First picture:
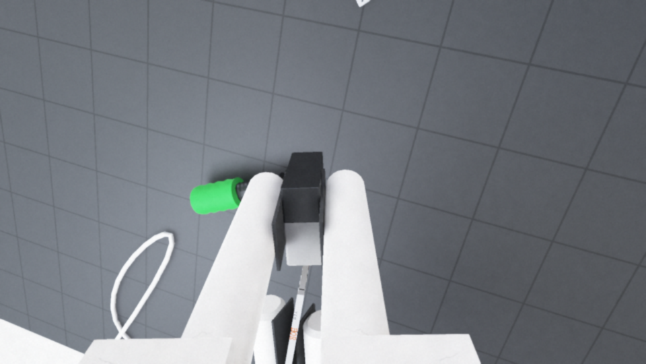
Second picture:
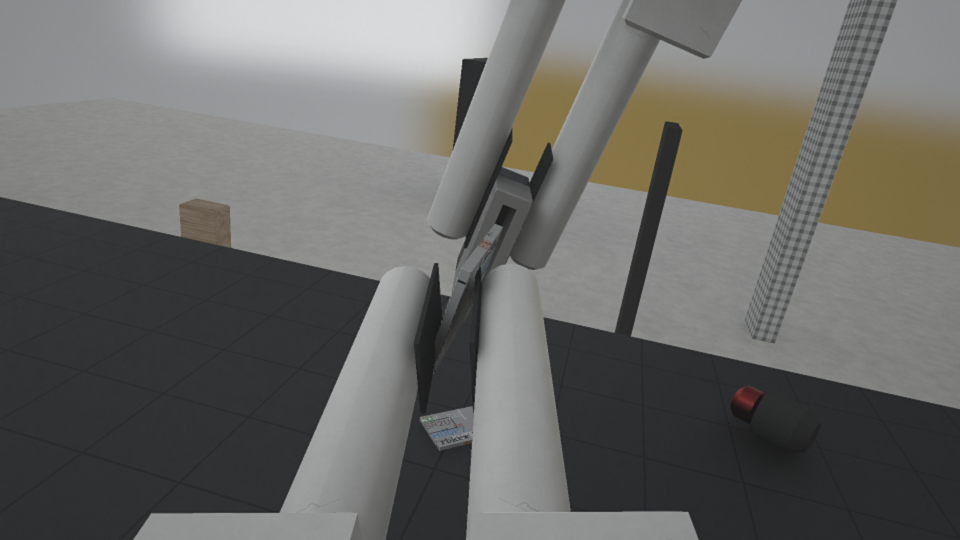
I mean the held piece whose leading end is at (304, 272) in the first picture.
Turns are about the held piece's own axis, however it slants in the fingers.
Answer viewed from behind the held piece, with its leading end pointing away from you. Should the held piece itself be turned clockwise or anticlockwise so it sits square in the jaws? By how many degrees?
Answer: 22° anticlockwise
